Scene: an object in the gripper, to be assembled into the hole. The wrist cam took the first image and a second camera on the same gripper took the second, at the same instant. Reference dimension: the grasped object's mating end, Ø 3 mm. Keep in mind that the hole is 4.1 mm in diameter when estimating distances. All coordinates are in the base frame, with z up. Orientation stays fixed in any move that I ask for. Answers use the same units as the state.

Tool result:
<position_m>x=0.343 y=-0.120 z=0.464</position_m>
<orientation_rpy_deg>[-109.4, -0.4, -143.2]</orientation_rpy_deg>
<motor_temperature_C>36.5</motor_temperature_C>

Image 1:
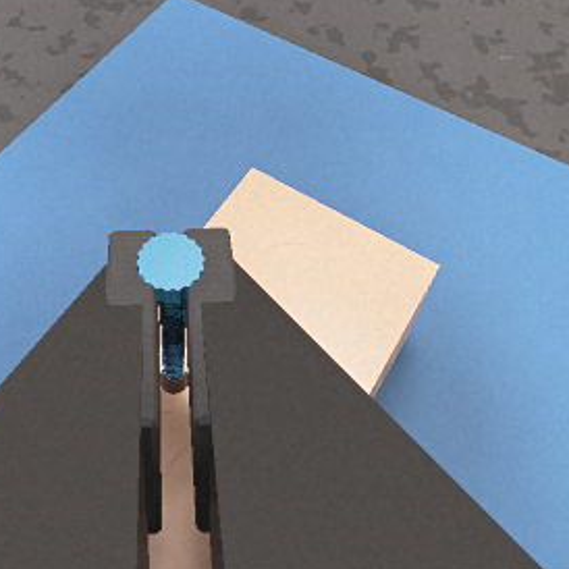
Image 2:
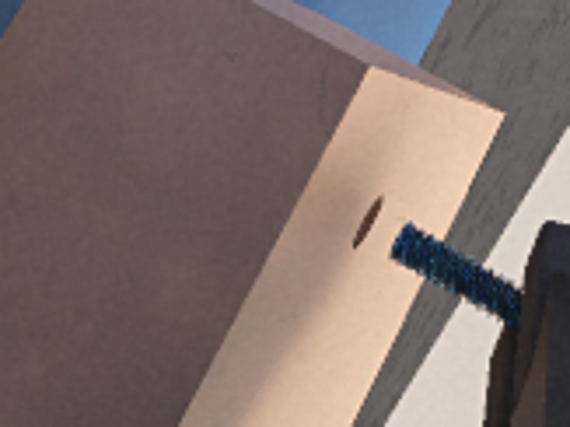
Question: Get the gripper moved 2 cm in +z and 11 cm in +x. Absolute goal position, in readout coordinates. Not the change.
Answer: x=0.453 y=-0.120 z=0.484
